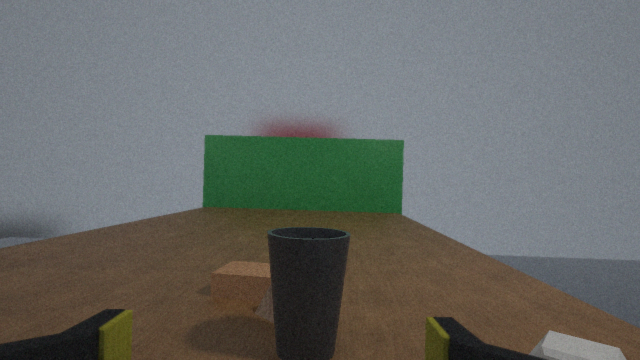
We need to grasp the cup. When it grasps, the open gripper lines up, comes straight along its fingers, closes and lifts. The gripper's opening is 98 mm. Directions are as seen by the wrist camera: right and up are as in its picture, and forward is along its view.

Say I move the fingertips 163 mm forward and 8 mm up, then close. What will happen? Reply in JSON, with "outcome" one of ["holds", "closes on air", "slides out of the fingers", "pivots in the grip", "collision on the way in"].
{"outcome": "holds"}
